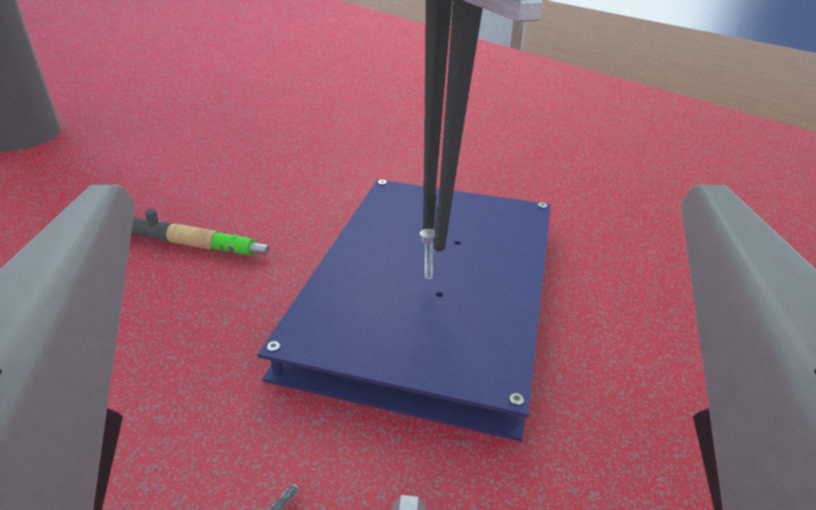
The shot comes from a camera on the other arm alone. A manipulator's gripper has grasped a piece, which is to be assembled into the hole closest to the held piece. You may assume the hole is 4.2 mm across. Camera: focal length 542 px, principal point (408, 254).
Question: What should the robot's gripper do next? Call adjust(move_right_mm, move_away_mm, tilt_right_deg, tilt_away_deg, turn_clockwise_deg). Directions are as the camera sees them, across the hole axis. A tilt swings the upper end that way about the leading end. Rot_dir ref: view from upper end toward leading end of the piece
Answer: adjust(6.2, -4.4, 2, -5, 0)
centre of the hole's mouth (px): (439, 294)
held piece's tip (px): (428, 277)
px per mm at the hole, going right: 1.9
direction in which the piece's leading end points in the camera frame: [0.01, 0.86, 0.51]
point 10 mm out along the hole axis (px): (440, 279)
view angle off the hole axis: 51°
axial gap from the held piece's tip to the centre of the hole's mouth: 8 mm
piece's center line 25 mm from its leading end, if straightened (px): (430, 237)
